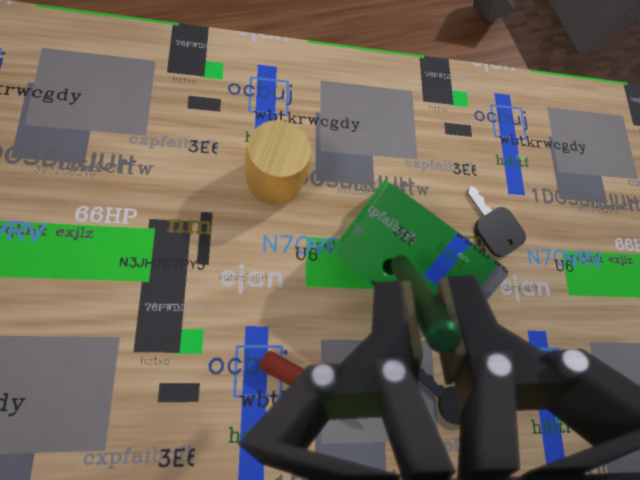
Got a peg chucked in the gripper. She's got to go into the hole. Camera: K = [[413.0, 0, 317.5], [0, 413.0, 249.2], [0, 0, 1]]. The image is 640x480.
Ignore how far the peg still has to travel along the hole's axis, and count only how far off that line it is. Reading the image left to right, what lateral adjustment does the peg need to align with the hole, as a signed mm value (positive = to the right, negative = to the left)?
-1.3 mm

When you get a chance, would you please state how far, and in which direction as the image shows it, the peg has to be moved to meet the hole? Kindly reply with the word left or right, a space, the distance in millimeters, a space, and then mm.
left 1.3 mm

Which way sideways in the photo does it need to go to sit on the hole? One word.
left

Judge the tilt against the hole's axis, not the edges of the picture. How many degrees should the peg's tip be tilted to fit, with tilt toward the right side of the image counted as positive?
2.7°

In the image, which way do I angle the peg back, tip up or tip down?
Tip down

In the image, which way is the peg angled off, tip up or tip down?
Tip up

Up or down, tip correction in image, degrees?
Down 4.3°

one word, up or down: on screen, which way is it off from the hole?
up

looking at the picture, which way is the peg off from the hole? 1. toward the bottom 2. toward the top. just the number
2
